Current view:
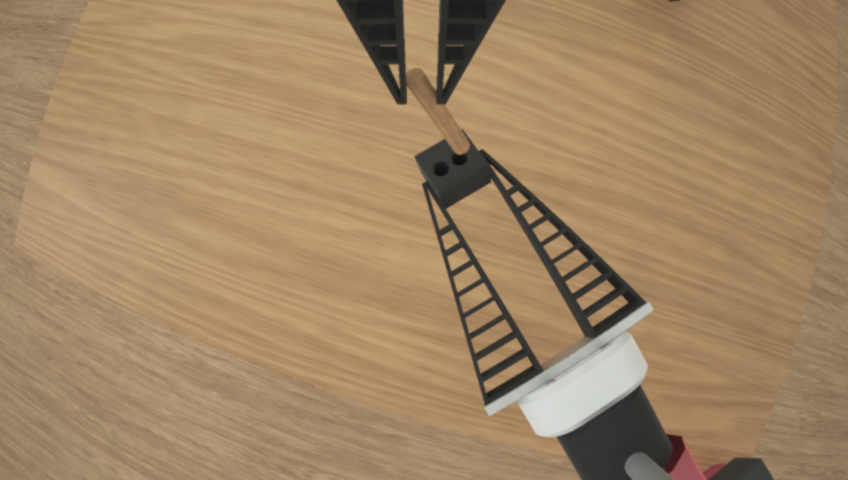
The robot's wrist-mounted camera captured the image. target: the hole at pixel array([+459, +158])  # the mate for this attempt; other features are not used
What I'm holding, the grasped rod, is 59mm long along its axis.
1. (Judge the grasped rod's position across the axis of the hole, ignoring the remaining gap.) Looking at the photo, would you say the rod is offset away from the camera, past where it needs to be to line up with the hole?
No
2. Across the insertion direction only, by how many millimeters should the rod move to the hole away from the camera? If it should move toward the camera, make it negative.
+4 mm
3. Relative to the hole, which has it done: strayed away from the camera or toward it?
toward
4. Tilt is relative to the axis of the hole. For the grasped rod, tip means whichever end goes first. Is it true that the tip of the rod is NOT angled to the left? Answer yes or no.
yes
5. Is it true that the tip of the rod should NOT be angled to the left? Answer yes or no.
no
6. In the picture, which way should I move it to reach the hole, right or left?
left
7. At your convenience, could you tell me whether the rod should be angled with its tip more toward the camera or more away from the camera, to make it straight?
Away
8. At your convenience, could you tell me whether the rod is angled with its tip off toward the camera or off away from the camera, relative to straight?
Toward
